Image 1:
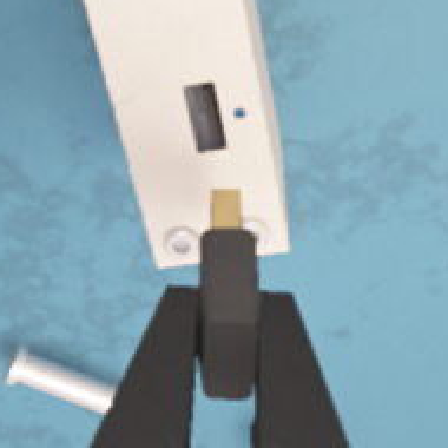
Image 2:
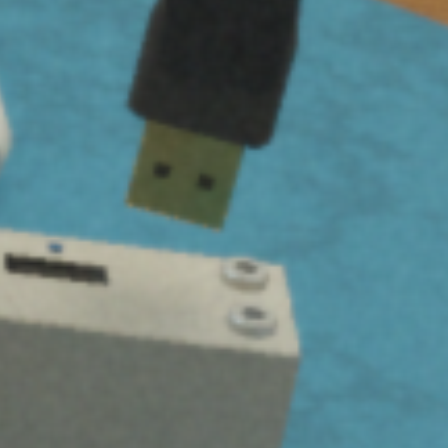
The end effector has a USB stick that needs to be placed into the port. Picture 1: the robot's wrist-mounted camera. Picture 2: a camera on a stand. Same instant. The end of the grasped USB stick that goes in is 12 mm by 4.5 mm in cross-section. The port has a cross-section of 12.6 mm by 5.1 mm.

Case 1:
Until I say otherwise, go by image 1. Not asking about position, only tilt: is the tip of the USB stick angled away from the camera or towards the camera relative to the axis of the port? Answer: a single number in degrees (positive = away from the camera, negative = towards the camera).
-3
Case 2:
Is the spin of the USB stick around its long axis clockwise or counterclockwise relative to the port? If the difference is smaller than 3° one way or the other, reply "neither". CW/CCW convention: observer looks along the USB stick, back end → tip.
Clockwise
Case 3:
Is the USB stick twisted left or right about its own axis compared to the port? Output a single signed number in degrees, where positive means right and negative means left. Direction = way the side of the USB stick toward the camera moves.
12
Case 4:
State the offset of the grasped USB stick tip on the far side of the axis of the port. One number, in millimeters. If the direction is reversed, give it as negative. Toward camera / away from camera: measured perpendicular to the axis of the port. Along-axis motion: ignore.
12.3
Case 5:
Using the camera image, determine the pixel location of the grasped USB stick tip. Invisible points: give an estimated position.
(224, 217)
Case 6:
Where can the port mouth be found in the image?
(205, 118)
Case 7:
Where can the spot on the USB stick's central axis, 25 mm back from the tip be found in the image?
(228, 336)
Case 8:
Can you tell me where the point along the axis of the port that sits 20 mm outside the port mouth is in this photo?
(203, 192)
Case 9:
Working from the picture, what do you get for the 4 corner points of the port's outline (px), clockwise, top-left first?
(181, 86), (214, 80), (228, 149), (197, 153)
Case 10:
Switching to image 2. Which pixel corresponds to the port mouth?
(56, 269)
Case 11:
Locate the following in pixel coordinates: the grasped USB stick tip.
(175, 211)
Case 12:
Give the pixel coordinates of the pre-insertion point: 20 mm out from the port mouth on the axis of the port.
(84, 119)
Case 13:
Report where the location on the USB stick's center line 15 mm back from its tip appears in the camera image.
(205, 98)
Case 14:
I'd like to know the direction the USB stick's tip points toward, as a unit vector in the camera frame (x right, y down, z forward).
[-0.19, 0.88, 0.43]
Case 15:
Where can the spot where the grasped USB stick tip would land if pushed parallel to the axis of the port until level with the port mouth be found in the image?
(161, 280)
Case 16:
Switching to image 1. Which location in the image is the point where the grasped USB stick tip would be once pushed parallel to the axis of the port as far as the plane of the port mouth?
(224, 183)
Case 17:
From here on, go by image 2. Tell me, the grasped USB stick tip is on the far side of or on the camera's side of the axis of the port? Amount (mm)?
Far side, 2.5 mm
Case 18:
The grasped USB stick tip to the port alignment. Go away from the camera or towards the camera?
Towards
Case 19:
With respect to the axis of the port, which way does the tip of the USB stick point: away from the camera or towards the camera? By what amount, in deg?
Towards, 1°
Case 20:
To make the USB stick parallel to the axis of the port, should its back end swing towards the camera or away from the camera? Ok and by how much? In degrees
Towards, 1°
